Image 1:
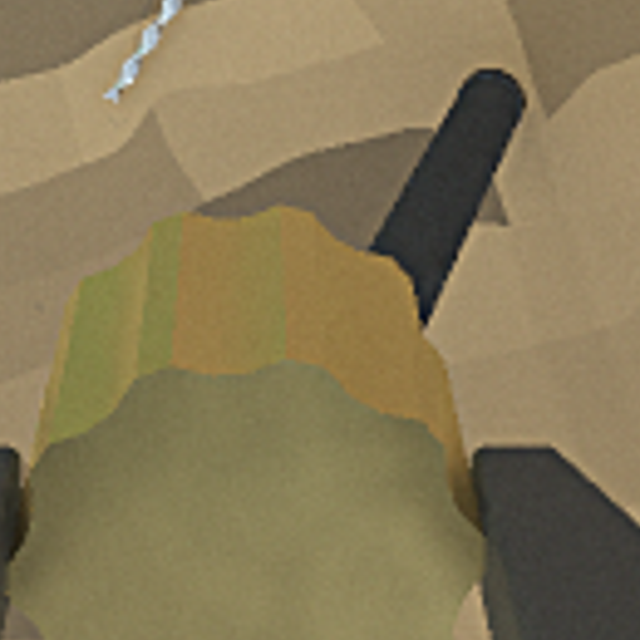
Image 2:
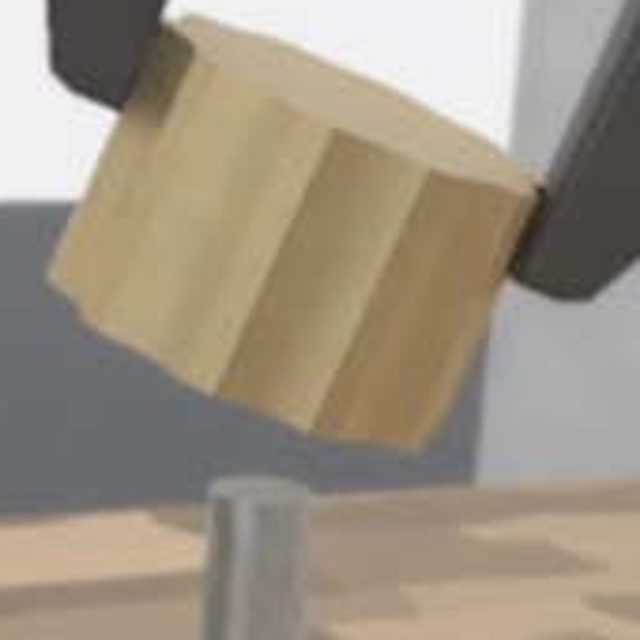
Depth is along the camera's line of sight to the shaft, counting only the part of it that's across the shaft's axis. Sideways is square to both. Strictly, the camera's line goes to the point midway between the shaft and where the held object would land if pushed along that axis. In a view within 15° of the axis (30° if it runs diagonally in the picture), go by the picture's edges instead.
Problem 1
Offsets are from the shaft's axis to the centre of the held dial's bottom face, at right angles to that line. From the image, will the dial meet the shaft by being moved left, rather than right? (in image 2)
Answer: No
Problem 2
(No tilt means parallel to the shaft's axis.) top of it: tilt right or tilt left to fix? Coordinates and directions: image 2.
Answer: left
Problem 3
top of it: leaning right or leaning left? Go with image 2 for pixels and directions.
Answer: right
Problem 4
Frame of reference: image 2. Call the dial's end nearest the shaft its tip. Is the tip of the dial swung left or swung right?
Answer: It's swung left.
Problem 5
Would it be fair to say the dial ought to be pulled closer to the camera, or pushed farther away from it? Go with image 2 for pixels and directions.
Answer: pulled
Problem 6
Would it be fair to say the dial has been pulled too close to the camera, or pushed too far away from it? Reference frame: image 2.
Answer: pushed
